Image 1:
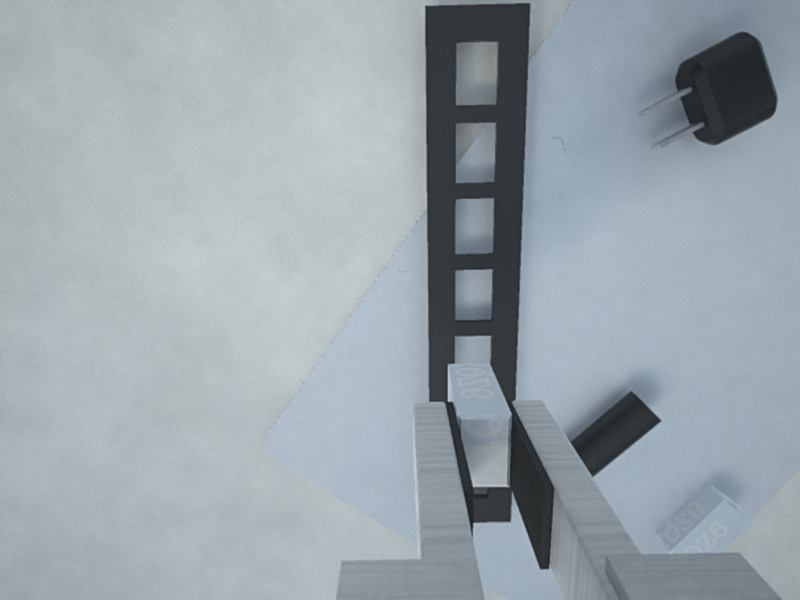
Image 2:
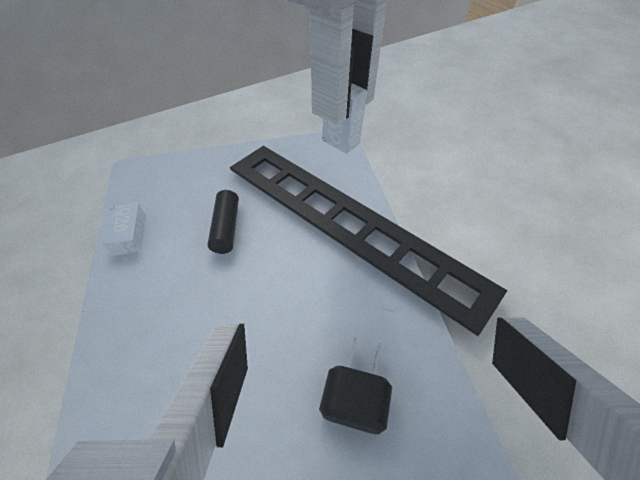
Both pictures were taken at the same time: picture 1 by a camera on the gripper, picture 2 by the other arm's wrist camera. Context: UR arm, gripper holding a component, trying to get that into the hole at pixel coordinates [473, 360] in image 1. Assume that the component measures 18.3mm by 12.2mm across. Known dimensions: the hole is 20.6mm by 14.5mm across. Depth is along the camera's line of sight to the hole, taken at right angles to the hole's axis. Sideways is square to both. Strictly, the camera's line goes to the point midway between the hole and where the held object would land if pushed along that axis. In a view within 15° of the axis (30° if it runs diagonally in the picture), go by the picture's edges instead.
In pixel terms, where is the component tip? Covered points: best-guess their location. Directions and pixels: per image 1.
[468, 392]
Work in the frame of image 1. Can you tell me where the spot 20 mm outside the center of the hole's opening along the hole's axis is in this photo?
[481, 381]
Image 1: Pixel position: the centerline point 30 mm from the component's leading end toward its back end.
[482, 444]
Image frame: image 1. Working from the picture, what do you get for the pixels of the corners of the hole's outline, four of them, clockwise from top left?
[455, 336], [492, 335], [491, 384], [455, 385]
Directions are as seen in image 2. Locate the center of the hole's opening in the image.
[319, 201]
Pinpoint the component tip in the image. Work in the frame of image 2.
[340, 143]
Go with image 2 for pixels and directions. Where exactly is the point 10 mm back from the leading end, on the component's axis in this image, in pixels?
[342, 128]
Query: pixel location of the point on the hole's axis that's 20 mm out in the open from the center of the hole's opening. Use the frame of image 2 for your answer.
[319, 179]
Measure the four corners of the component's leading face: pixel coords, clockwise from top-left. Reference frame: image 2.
[323, 141], [335, 133], [357, 145], [346, 154]
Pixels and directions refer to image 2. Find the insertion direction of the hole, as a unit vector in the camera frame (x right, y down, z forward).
[0.01, 0.60, 0.80]
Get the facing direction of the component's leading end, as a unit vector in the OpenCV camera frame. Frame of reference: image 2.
[-0.02, 0.61, 0.79]
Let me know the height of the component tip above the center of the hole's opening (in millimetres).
47.1 mm
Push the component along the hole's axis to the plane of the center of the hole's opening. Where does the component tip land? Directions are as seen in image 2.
[337, 200]
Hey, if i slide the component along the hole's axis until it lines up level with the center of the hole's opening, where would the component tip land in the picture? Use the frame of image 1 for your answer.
[451, 340]
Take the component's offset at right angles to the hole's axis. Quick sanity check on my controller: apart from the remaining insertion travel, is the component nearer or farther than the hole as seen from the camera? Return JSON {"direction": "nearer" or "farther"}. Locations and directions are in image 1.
{"direction": "nearer"}
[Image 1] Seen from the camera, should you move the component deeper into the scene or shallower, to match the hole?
Deeper
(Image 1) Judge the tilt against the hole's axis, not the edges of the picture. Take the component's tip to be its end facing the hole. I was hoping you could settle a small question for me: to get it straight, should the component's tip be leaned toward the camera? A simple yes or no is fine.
Yes
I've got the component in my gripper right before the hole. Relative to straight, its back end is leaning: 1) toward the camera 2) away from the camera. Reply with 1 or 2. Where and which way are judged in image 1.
1
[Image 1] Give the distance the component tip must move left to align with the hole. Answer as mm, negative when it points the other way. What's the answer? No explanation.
-5.3
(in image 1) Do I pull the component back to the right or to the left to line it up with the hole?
right
